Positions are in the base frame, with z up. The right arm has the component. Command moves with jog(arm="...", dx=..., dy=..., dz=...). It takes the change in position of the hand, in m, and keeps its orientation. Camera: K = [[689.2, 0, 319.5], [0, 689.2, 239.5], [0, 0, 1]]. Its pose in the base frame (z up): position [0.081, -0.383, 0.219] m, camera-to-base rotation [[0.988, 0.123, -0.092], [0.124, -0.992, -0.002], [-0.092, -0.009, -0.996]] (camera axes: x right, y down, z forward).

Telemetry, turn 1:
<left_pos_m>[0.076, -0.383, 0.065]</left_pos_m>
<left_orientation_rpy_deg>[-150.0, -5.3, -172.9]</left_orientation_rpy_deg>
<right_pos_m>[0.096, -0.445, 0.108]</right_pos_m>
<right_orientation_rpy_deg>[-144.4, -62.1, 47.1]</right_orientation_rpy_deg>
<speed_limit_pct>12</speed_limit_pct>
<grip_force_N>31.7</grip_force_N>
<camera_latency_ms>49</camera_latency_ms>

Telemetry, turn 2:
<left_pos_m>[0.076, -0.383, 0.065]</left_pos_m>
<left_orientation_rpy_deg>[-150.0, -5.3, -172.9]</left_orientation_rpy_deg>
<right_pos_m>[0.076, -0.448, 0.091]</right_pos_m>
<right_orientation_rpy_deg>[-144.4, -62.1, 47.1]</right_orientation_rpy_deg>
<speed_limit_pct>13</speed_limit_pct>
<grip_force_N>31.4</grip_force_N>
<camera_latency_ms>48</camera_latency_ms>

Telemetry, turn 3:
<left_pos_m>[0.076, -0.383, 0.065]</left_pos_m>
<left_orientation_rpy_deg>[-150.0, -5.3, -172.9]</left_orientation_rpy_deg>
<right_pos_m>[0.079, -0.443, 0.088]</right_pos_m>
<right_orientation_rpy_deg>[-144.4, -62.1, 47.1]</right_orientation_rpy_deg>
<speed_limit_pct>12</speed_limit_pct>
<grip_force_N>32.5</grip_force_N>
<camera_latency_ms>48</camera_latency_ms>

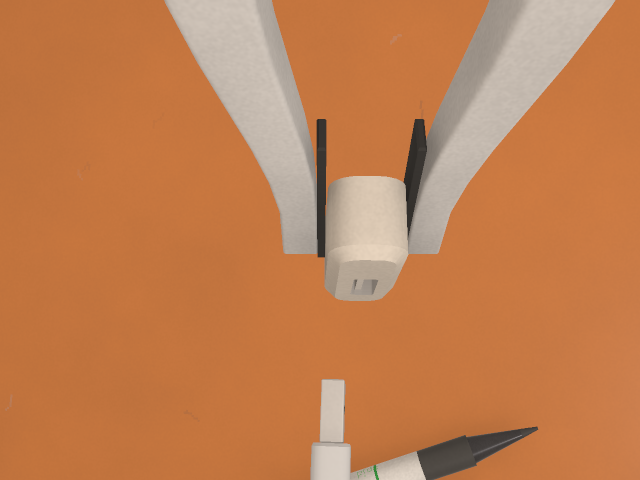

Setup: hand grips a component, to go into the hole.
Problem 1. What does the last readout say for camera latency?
48 ms

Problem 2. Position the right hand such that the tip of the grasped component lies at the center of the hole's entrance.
jog(arm="right", dx=0.003, dy=0.019, dz=-0.007)
